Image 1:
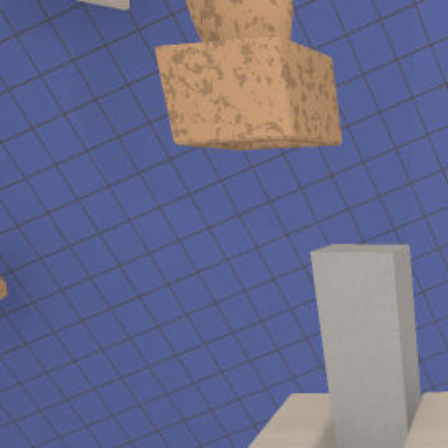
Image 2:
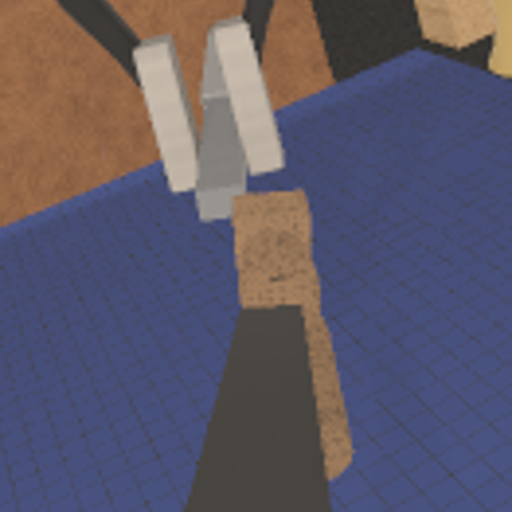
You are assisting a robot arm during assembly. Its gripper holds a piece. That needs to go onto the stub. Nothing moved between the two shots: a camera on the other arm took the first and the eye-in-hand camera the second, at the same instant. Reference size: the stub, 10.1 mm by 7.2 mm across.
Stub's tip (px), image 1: (361, 248)
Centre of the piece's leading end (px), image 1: (263, 145)
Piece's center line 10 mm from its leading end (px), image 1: (247, 48)
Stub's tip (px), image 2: (221, 203)
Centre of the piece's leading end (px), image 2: (269, 217)
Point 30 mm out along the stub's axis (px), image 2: (217, 272)
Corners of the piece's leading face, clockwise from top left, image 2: (231, 194), (305, 189), (307, 240), (235, 245)
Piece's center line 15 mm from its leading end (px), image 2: (274, 255)
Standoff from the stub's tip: 12 mm
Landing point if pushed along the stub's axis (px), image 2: (268, 193)
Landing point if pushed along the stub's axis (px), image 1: (278, 248)
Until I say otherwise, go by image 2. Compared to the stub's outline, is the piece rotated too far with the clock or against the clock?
with
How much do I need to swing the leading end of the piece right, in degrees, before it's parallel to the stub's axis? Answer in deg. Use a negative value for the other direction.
2
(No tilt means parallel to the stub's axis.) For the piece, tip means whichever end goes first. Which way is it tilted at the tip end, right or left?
left
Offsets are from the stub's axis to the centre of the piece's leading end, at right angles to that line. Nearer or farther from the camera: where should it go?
farther
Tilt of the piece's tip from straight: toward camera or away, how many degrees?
Toward, 2°
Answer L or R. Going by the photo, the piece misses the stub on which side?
R
